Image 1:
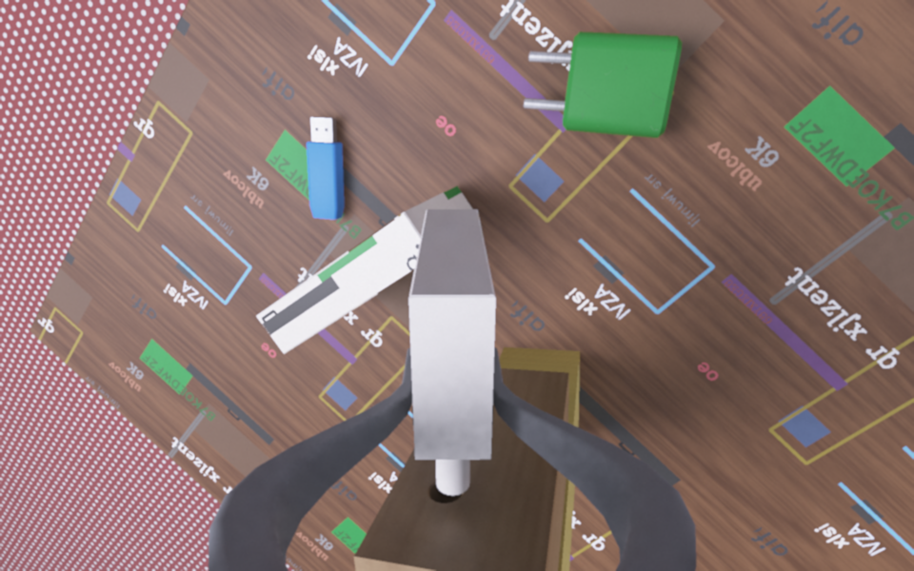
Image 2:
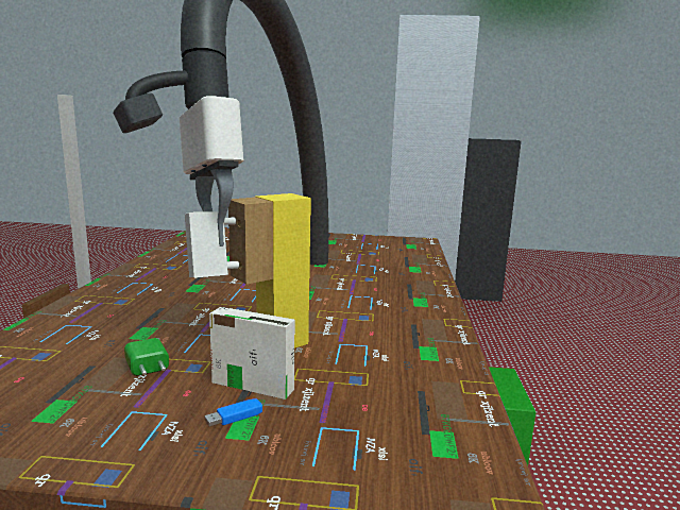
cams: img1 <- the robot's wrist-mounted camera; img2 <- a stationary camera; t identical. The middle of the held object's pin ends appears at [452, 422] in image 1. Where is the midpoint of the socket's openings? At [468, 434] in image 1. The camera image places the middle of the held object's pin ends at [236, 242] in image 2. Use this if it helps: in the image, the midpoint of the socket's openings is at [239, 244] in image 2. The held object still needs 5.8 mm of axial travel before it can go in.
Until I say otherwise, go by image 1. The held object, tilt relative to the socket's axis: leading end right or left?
Left
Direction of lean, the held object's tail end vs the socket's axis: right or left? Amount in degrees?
Right, 3 degrees
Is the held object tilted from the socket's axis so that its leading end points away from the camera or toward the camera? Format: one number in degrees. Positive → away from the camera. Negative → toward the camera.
4
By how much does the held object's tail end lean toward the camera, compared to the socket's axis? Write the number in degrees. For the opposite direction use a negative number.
4
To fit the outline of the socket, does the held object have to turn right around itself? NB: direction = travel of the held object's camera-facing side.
No
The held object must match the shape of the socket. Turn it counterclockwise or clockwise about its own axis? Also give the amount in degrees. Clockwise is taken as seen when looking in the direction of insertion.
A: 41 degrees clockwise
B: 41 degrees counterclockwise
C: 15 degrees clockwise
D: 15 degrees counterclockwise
C
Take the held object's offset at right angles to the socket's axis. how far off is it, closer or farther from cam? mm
closer, 2.5 mm
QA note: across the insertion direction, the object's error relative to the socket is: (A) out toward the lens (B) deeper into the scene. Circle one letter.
A
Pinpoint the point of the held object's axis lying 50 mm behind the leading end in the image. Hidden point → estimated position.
[452, 243]
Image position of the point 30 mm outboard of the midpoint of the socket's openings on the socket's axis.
[463, 334]
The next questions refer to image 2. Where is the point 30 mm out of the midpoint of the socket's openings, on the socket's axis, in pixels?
[213, 248]
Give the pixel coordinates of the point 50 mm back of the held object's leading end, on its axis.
[189, 245]
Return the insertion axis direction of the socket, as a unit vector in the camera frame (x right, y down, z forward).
[0.78, -0.14, 0.61]
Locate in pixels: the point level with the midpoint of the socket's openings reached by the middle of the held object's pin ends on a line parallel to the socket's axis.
[241, 242]
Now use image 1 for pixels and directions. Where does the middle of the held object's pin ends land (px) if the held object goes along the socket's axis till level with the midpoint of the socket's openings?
[454, 440]
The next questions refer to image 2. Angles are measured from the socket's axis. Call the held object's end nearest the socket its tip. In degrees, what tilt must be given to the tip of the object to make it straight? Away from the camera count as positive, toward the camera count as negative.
+3°
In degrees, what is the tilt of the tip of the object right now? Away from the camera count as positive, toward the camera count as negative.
-3°
